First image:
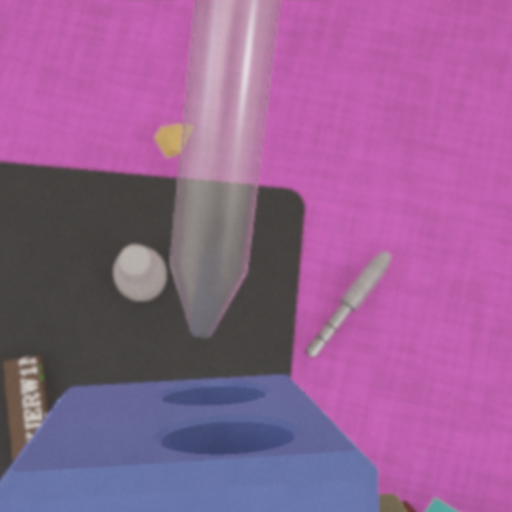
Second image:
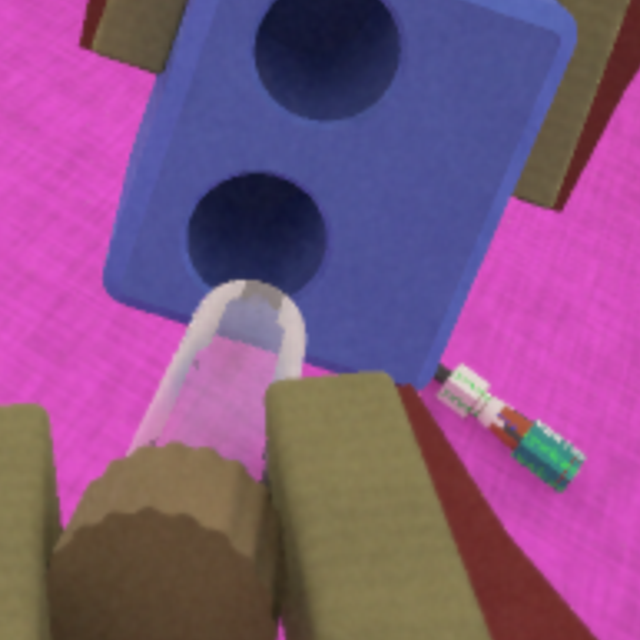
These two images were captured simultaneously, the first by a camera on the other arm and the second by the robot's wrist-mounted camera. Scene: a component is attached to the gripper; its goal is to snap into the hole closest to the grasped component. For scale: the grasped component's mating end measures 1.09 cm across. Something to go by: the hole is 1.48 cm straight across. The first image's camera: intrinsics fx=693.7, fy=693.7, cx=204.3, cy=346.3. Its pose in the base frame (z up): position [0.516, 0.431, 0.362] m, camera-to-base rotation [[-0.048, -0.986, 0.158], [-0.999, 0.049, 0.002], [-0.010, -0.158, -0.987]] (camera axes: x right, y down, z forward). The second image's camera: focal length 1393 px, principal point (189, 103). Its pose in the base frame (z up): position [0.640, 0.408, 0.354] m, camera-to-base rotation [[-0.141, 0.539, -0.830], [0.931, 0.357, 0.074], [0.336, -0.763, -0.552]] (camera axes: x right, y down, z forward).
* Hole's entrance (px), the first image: (213, 392)
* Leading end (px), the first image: (201, 335)
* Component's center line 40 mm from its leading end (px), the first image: (233, 38)
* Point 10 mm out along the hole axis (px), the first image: (210, 322)
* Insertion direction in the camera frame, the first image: [0.05, 0.99, 0.14]
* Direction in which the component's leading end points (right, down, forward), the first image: [-0.11, 0.96, 0.25]
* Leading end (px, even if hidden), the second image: (257, 308)
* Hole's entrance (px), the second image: (256, 242)
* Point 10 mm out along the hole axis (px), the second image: (257, 281)
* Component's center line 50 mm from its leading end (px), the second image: (189, 517)
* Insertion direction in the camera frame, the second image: [0.03, -0.29, 0.96]
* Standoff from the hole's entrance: 7.8 mm
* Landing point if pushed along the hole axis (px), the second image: (256, 276)
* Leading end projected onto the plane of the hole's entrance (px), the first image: (203, 387)
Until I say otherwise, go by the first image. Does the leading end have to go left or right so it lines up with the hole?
Right
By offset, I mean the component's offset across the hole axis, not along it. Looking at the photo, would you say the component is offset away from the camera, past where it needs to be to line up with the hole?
Yes
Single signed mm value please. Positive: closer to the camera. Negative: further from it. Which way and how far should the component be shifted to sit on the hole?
3.6
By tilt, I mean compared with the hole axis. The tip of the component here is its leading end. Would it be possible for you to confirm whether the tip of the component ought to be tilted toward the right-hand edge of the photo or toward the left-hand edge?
It ought to be tilted toward the right-hand edge.
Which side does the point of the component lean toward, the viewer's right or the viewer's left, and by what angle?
The viewer's left, 9°
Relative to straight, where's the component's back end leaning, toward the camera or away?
It's leaning toward the camera.
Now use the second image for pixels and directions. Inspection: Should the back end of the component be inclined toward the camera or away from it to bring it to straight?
The back end should be inclined 10° away from the camera.
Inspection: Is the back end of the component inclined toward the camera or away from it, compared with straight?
The back end is inclined 10° toward the camera.
